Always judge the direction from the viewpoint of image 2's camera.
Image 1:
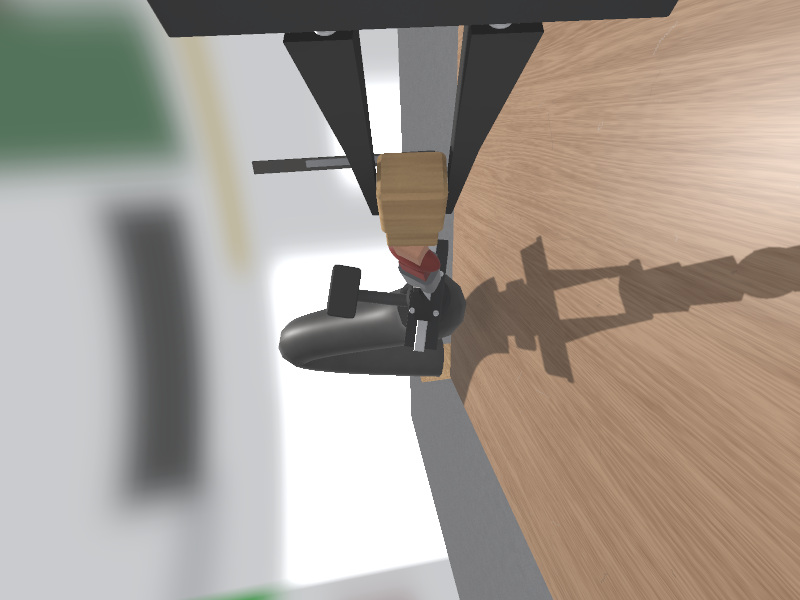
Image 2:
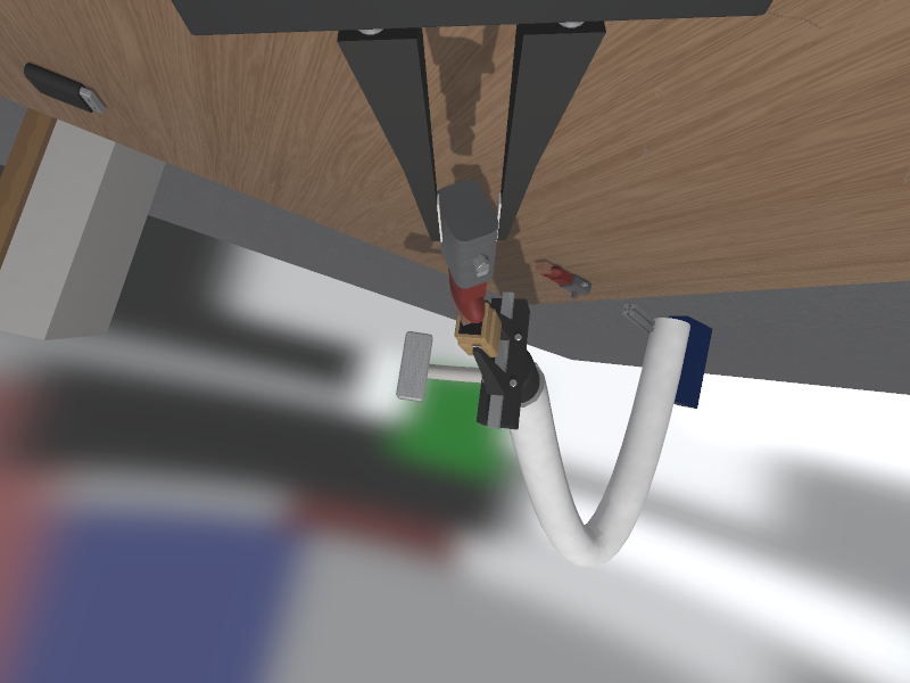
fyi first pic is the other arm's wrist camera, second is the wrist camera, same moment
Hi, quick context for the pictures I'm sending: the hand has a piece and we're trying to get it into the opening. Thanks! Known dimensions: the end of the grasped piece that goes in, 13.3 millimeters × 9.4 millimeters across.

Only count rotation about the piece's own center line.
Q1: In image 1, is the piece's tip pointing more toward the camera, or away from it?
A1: toward
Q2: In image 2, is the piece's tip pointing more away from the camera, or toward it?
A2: away
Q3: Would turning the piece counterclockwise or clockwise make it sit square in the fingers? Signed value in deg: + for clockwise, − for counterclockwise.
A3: 21.4
